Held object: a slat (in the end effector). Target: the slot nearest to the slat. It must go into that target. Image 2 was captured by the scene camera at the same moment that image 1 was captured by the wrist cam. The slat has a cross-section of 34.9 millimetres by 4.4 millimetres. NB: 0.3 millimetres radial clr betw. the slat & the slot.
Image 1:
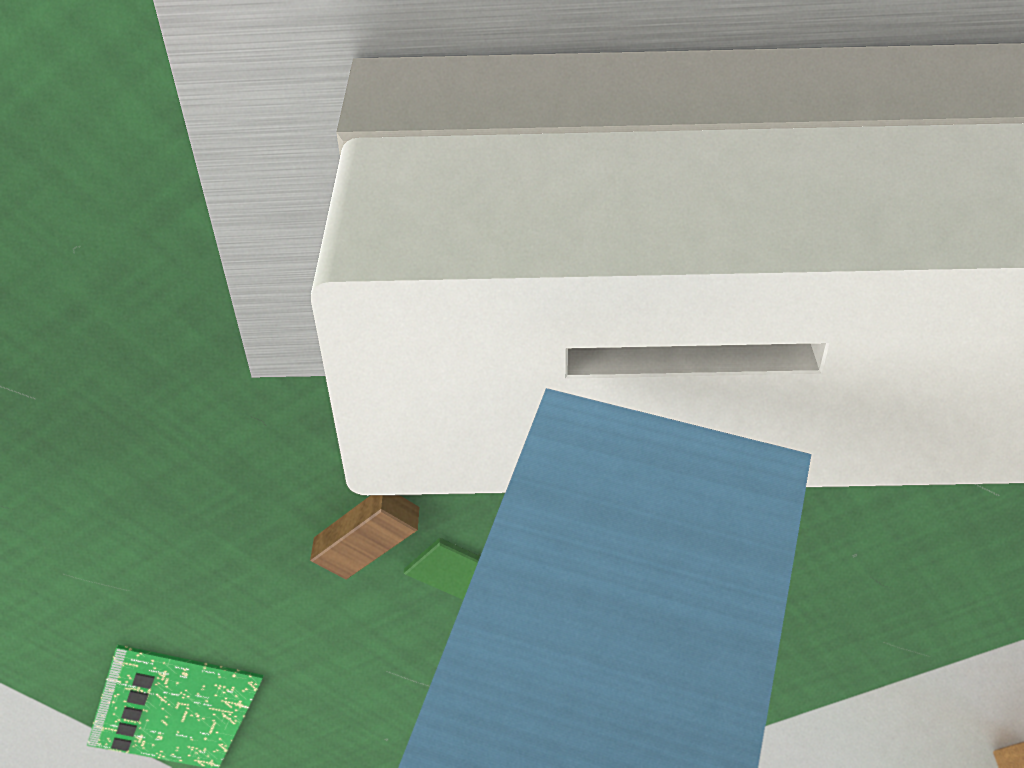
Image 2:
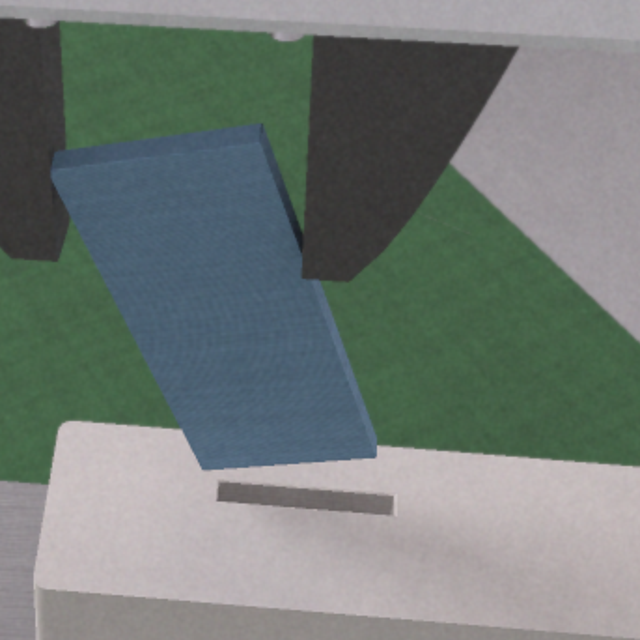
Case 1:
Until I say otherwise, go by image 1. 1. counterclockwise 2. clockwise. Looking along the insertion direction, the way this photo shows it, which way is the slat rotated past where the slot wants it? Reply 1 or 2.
2
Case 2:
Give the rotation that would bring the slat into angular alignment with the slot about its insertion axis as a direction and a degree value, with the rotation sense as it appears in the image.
anticlockwise 3 deg
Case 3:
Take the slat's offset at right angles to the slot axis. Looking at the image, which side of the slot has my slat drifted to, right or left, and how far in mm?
Left, 4.5 mm
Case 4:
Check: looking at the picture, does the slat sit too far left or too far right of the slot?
Too far left
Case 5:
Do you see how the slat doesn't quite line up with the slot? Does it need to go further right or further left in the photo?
It needs to go further right.
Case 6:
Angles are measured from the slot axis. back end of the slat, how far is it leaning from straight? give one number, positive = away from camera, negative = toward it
+2°
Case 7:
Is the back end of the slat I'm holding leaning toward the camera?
No.
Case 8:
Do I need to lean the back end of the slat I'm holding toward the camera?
Yes.
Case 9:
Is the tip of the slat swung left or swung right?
It's swung right.
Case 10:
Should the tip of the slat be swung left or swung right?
It should be swung left.
